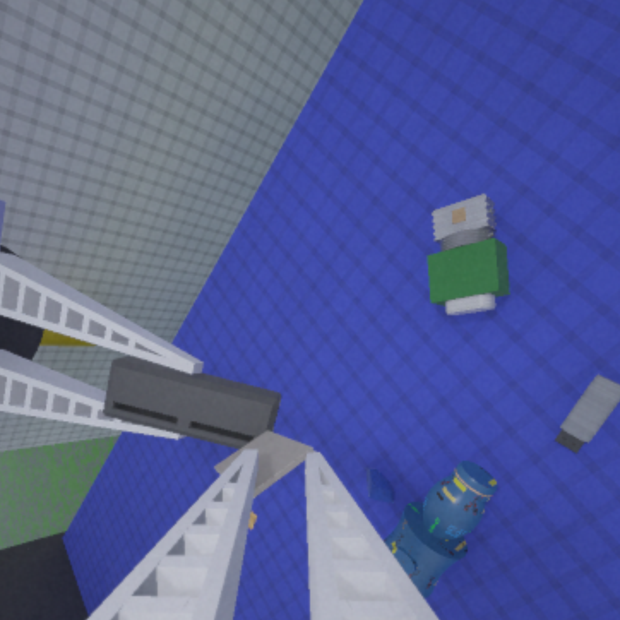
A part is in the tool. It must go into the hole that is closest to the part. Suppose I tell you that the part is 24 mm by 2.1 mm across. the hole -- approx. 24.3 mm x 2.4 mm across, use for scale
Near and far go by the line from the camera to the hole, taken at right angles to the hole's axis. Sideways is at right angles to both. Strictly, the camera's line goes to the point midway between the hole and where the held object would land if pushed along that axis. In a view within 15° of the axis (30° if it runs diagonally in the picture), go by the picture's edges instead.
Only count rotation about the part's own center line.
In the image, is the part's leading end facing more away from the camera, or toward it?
away

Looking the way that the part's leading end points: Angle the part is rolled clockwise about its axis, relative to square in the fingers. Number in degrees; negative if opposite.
-29
